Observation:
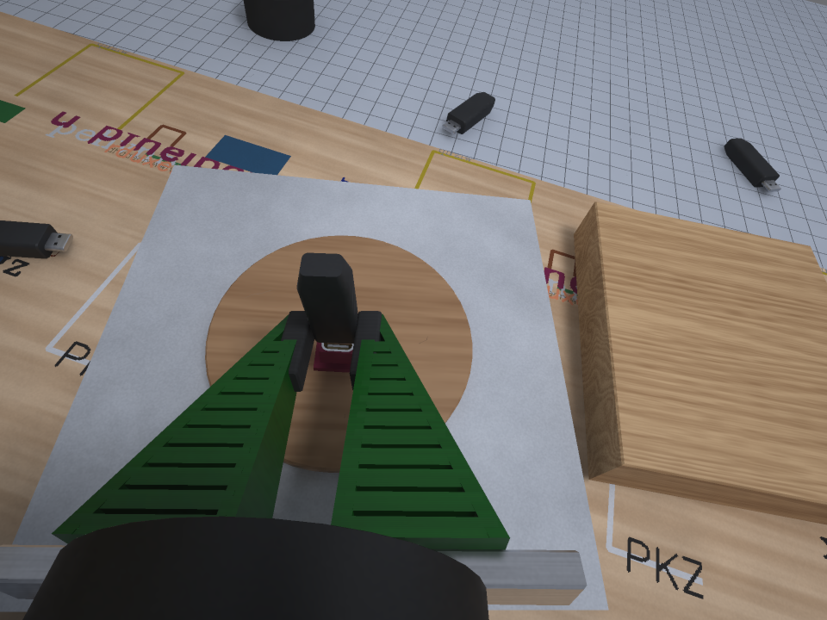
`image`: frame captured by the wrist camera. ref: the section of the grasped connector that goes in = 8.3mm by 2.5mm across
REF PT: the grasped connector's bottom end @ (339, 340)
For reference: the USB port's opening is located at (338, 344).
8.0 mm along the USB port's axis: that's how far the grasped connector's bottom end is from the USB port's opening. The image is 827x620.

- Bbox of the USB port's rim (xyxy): [323, 339, 352, 349]
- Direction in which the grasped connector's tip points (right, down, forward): [-0.05, 0.48, 0.88]
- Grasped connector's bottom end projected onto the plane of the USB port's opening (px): (340, 352)
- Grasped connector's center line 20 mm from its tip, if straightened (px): (338, 305)
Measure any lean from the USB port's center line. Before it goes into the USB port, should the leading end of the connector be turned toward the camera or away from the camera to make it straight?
toward
